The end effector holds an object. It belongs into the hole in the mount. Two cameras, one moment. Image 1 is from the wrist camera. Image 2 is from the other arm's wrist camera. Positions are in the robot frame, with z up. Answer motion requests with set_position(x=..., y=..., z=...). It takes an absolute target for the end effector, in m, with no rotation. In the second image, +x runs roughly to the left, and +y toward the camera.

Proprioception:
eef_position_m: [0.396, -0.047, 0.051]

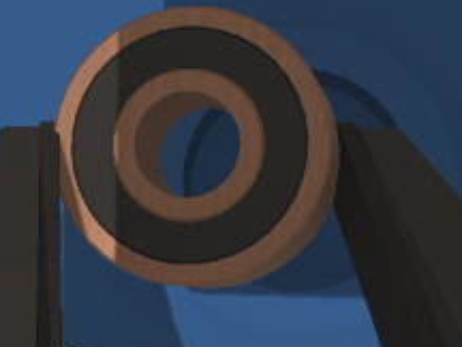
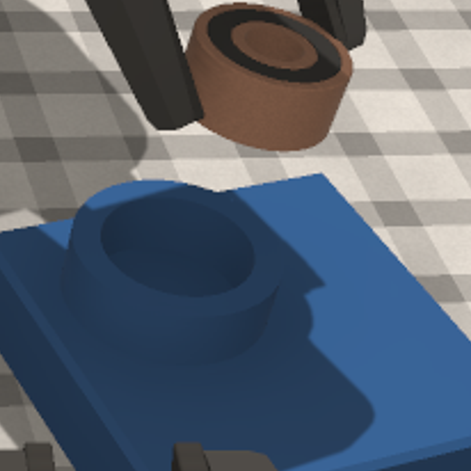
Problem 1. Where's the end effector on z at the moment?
0.051
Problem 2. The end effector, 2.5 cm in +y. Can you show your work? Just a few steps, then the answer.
Now at [0.396, -0.047, 0.051]
Move by [0.000, 0.025, 0.000]
x: 0.396 + 0.000 = 0.396
y: -0.047 + 0.025 = -0.022
z: 0.051 + 0.000 = 0.051
Answer: set_position(x=0.396, y=-0.022, z=0.051)
